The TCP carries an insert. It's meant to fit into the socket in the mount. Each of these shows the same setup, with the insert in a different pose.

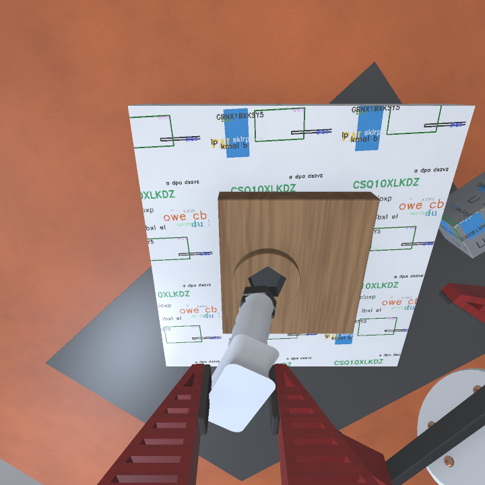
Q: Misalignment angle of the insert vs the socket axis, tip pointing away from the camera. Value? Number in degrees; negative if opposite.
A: -1
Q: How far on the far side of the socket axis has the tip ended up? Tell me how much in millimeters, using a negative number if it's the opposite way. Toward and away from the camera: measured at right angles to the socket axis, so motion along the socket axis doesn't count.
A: 1.0
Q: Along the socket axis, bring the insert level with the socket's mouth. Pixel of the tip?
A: (258, 285)

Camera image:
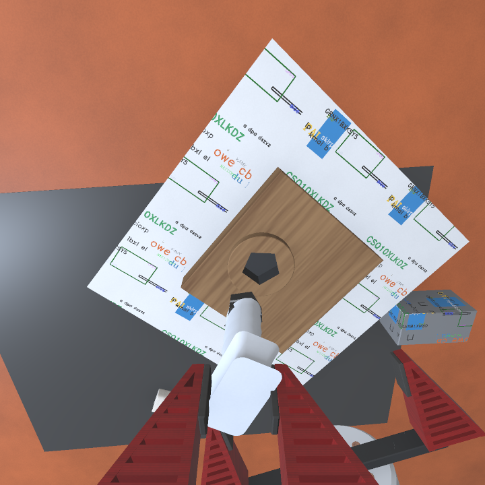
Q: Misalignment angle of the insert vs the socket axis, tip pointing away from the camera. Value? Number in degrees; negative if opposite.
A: 1
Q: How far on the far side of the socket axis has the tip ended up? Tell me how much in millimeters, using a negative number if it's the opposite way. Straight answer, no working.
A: 13.3
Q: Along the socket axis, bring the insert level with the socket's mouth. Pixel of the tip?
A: (242, 290)
